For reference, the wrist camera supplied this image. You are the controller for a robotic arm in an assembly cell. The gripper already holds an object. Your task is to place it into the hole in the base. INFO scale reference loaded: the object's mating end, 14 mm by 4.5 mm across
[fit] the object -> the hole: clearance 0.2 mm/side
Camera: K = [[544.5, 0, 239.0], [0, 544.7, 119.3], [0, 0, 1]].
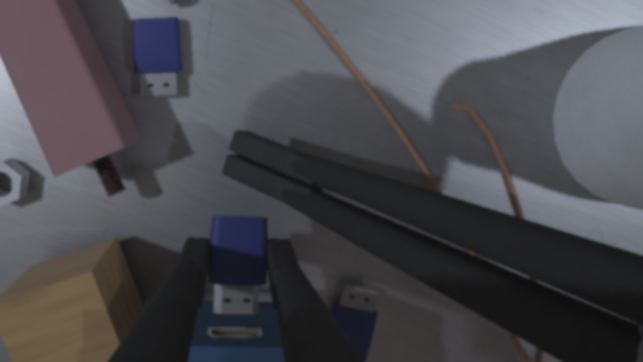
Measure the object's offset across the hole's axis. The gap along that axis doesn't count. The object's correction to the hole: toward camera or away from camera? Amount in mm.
Toward camera, 5.8 mm.
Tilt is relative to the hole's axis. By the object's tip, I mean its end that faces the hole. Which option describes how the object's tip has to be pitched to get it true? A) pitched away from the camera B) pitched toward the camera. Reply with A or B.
A
